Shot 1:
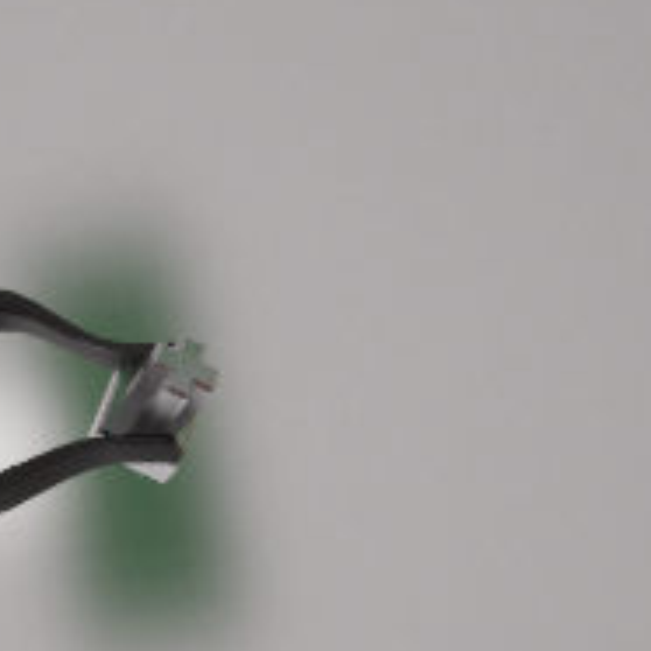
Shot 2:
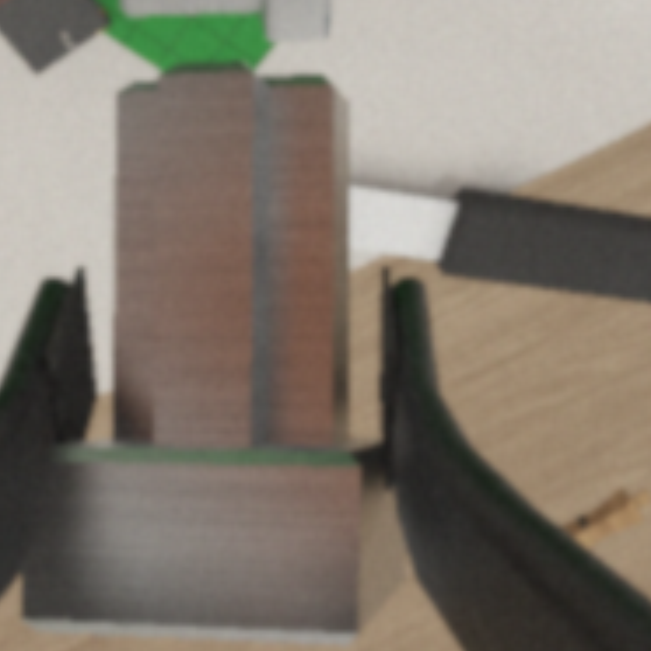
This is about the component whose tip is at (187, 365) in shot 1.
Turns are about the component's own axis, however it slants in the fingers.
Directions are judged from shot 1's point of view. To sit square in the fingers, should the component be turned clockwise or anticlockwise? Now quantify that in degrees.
anticlockwise, 11°
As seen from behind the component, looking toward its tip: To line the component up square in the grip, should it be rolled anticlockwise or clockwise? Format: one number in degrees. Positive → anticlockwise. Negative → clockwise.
-11
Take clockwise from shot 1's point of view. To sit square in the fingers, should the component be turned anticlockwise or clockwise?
anticlockwise
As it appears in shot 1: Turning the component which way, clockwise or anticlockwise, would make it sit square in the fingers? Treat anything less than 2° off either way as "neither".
anticlockwise
